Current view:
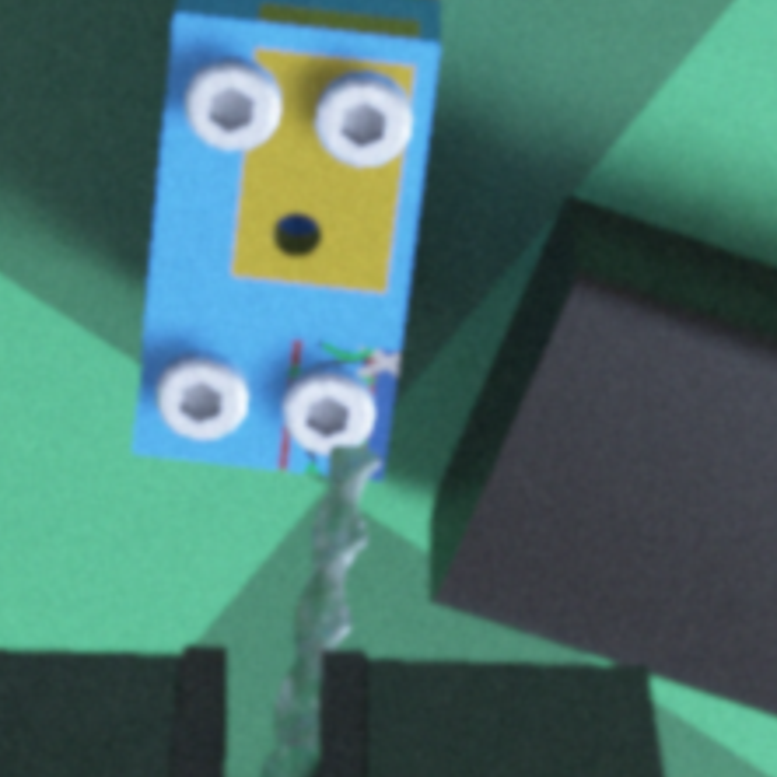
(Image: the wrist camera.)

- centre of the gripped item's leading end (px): [355, 455]
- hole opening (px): [296, 235]
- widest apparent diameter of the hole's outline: 50 px
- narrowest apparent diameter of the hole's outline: 45 px
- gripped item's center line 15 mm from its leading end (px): [324, 613]
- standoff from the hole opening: 3.18 cm
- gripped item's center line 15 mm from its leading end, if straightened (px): [347, 598]
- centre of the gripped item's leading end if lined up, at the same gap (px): [271, 476]
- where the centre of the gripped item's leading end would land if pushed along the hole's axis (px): [368, 215]
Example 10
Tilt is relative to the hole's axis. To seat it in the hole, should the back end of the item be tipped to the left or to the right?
right
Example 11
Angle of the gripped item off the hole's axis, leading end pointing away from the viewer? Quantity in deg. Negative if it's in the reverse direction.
-4
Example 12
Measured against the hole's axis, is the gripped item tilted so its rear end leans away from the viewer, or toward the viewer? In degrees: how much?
4 deg away
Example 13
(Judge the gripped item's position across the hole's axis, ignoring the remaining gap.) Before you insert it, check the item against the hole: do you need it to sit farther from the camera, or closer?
Farther
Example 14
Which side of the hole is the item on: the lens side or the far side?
the lens side
